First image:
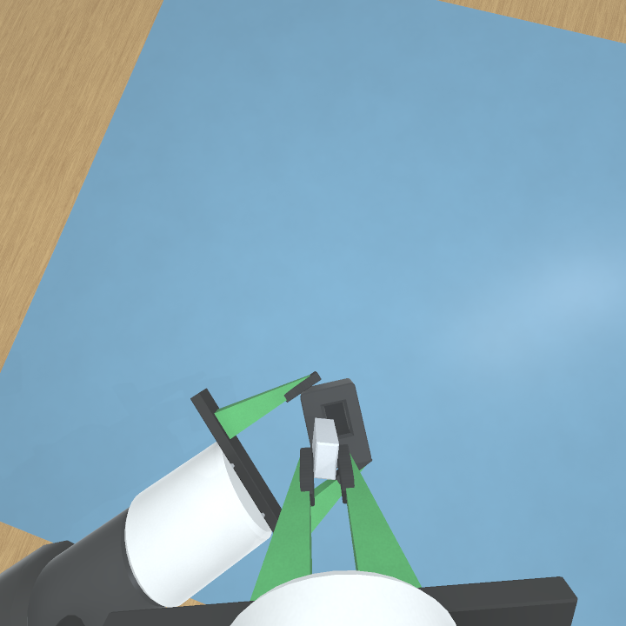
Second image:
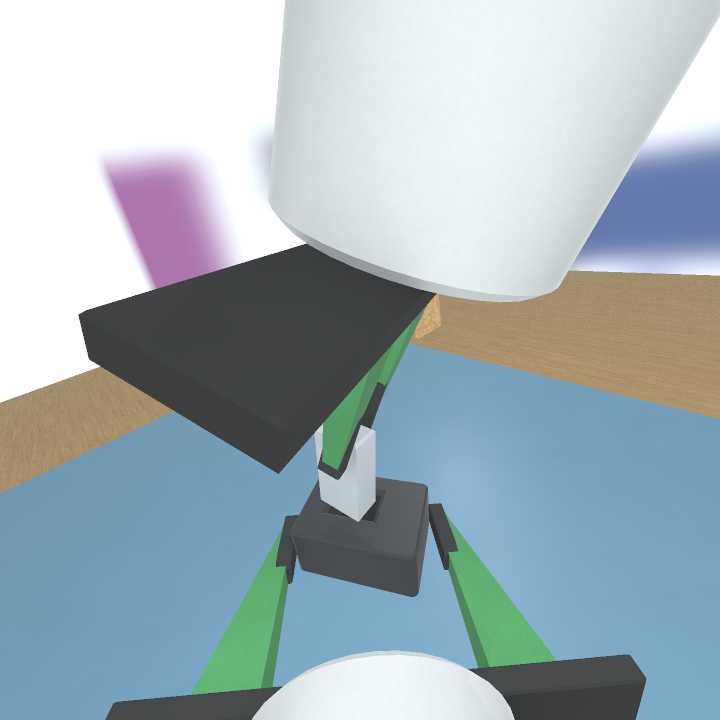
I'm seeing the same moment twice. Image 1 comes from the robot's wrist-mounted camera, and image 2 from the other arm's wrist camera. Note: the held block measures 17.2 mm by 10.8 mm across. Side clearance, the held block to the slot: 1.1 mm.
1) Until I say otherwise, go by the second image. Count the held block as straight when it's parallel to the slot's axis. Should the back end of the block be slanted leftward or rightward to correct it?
It should be slanted leftward.
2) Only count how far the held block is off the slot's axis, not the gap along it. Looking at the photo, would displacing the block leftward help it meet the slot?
No
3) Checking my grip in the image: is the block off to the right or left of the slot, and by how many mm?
Left, 2.4 mm
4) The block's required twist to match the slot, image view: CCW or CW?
CCW
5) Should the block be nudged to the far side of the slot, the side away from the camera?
Yes
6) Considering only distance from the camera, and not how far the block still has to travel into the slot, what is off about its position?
It is too close to the camera
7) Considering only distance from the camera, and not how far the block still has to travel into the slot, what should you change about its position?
Move it farther from the camera
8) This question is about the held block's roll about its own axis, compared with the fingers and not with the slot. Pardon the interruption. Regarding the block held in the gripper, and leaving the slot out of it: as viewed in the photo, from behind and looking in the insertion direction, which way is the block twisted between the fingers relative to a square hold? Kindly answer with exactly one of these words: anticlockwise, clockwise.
clockwise
